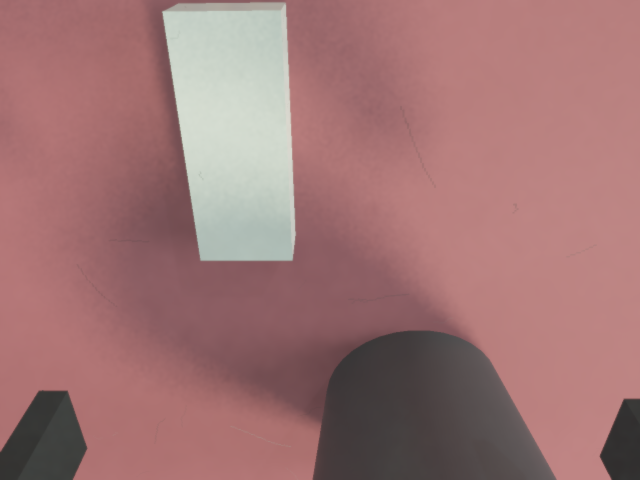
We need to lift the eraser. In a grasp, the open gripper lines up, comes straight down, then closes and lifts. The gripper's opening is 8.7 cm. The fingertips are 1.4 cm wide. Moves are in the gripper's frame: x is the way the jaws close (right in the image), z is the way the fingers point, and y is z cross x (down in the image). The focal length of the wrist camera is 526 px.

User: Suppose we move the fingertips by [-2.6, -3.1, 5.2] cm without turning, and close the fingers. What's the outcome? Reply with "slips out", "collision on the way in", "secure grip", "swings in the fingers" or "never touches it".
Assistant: secure grip

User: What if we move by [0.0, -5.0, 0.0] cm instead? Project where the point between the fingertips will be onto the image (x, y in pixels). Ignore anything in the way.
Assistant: [353, 129]

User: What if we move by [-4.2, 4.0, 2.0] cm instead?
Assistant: [159, 469]

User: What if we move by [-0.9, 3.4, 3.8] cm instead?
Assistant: [301, 394]

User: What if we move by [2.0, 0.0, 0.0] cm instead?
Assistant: [463, 424]
